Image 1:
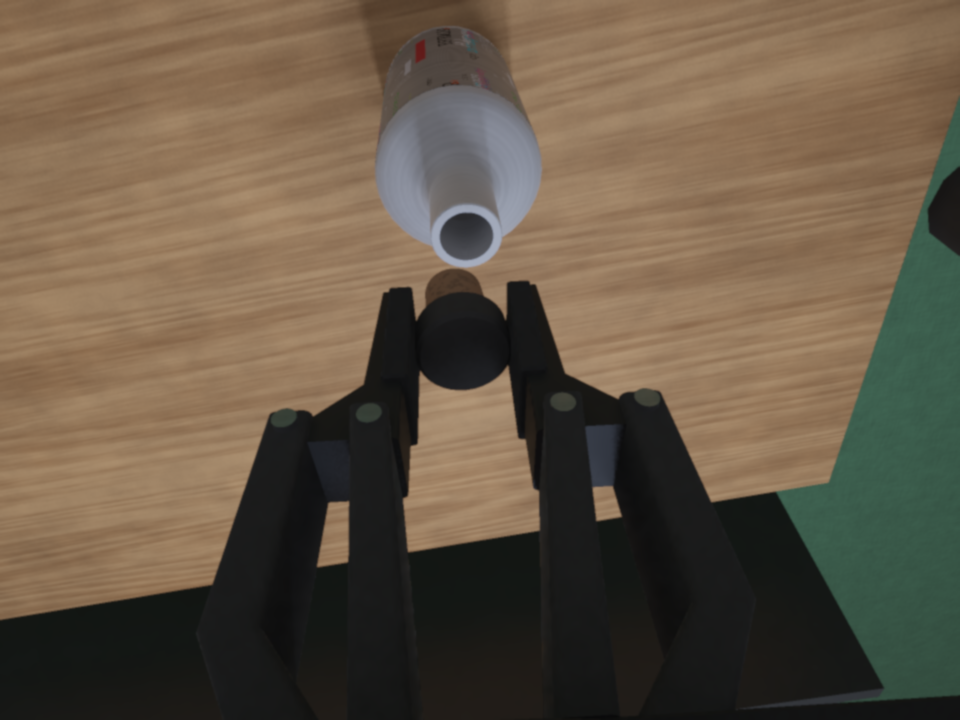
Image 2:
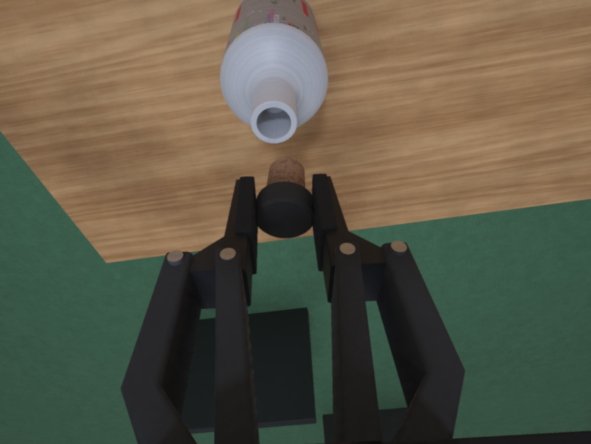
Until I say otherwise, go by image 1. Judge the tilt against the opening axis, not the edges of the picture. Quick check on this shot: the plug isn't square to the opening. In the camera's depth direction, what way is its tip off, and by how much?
Away from the camera, 3.9°
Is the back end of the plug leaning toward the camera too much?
Yes
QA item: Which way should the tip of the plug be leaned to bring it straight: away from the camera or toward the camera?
The tip should be leaned 3.9° toward the camera.
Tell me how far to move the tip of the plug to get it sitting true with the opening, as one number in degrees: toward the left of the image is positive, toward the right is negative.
-3.3°
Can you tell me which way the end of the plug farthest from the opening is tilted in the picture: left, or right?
Right
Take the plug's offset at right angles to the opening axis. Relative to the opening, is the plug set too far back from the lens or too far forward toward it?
Too far forward toward the lens, 3.3 mm.
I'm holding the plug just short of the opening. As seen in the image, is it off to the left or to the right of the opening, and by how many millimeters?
To the left, 5.3 mm
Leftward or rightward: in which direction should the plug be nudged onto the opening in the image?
Rightward
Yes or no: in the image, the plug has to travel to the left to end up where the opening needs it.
No
